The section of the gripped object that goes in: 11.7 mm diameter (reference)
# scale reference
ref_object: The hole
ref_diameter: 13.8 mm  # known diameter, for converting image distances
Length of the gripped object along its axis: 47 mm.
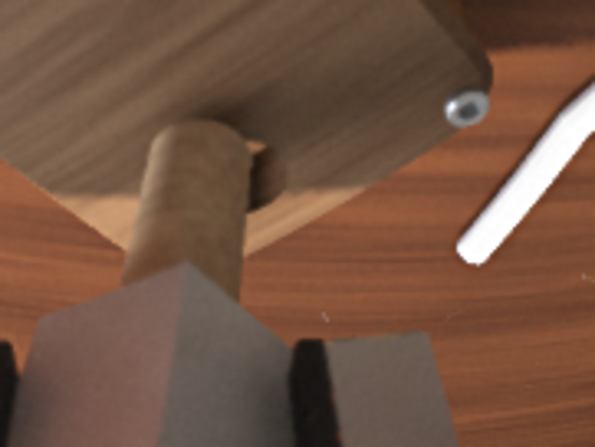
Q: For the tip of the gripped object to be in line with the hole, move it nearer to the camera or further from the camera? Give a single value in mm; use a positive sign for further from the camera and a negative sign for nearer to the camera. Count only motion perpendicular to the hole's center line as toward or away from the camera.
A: 6.7
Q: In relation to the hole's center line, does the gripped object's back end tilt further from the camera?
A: no
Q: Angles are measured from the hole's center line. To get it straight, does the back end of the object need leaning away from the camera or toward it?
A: Away from the camera
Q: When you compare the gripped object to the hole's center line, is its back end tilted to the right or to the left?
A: left
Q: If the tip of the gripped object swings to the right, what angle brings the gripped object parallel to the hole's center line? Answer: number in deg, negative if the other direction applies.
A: -8
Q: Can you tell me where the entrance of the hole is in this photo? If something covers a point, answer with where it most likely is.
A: (234, 180)
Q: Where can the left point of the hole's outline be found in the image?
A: (178, 185)
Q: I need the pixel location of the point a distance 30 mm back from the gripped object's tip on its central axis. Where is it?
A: (167, 361)
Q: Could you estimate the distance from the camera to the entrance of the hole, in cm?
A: 11.1 cm
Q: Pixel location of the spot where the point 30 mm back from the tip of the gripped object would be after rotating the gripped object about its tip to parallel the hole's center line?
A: (215, 371)
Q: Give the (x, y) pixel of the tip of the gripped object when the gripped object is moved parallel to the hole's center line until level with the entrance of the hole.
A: (200, 145)
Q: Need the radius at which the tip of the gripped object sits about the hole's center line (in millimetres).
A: 7.6 mm
